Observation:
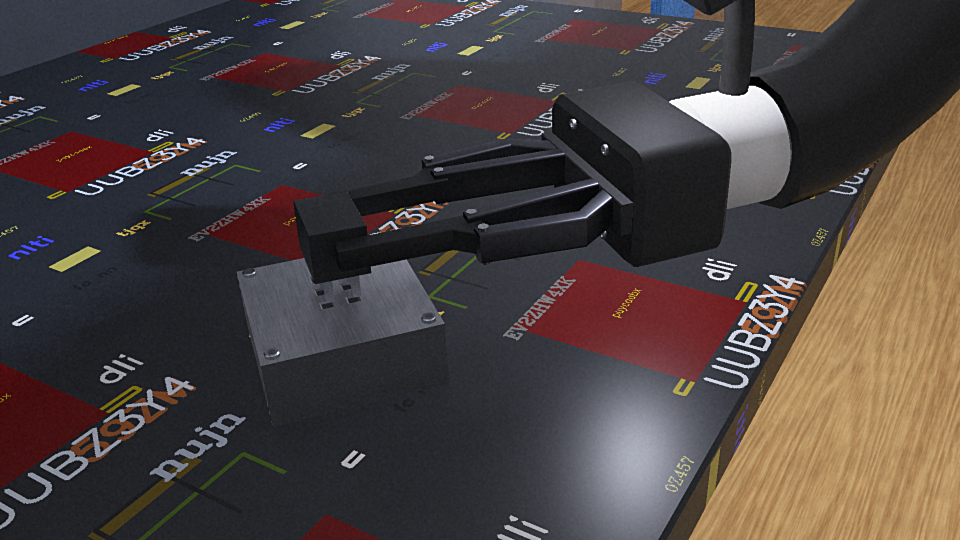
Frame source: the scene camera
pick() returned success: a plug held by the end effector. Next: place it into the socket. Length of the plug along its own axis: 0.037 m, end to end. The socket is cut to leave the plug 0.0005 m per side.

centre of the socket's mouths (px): (334, 288)
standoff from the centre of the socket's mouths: 2.4 mm
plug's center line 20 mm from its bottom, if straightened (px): (332, 246)

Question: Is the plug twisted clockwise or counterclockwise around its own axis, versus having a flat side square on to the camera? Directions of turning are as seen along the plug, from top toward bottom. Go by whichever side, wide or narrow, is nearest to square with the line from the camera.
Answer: counterclockwise
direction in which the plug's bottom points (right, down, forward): [0.03, 0.87, 0.50]
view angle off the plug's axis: 60.1 degrees
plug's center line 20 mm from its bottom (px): (332, 246)
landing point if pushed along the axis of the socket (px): (338, 289)
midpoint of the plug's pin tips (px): (337, 284)
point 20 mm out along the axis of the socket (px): (329, 250)

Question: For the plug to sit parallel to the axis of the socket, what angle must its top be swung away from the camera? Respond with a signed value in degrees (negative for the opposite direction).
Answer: -0.6

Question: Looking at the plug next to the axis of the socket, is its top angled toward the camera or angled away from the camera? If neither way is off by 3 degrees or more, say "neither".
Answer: neither

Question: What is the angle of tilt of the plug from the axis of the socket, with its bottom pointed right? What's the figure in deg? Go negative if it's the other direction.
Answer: -0.8

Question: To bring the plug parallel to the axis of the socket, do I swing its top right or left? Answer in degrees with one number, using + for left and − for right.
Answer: 0.8
